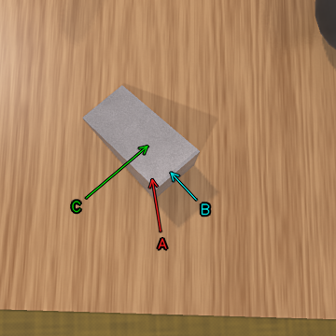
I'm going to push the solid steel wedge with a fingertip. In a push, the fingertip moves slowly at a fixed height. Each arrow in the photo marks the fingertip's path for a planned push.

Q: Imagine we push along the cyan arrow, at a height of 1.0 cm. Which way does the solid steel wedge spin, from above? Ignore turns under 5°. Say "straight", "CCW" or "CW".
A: straight
